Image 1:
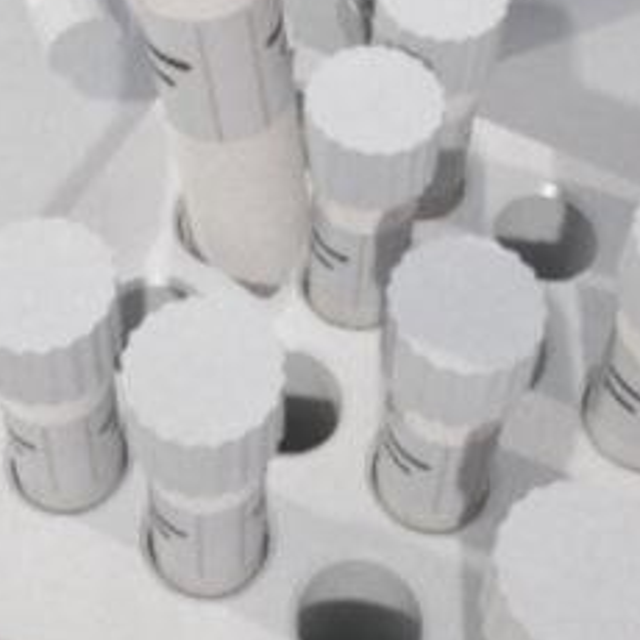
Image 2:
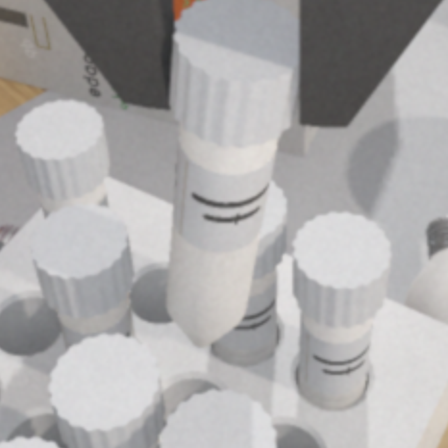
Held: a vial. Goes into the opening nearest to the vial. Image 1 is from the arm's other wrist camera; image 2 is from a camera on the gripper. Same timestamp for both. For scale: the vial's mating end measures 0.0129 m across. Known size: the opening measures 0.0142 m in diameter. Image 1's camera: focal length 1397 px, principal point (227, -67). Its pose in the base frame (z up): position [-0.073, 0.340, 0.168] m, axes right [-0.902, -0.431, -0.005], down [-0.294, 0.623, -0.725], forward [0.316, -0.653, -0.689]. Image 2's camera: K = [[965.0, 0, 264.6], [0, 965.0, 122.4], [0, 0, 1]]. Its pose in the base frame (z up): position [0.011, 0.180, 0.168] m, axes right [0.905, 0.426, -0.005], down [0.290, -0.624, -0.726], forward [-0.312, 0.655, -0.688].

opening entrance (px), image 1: (287, 397)
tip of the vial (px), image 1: (265, 287)
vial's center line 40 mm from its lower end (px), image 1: (218, 43)
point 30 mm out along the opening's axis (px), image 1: (293, 261)
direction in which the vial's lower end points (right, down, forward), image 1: [0.13, 0.74, 0.66]
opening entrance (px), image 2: (191, 409)
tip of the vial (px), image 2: (201, 339)
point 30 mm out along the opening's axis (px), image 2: (180, 313)
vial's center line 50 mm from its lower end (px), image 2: (228, 135)
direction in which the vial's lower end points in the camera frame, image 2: [-0.12, 0.70, 0.71]
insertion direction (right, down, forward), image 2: [0.01, 0.73, 0.69]
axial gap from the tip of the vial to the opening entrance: 23.7 mm
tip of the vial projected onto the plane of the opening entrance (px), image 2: (207, 412)
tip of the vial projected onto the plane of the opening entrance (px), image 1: (262, 391)
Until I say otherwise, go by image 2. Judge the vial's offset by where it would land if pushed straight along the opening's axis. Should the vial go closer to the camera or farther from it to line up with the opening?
Farther
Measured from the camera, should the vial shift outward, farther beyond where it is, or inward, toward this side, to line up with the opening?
Outward
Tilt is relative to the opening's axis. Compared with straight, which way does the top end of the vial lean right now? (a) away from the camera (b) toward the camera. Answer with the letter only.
b
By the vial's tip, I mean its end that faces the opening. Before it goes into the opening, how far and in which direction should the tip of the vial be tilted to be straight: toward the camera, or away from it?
3.0° toward the camera
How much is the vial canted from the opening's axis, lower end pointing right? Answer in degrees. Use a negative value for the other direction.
-6.8
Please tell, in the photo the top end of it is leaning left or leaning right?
right
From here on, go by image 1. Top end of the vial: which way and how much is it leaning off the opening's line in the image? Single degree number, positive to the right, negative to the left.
-7.2°
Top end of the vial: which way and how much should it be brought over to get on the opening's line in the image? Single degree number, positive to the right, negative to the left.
7.2°
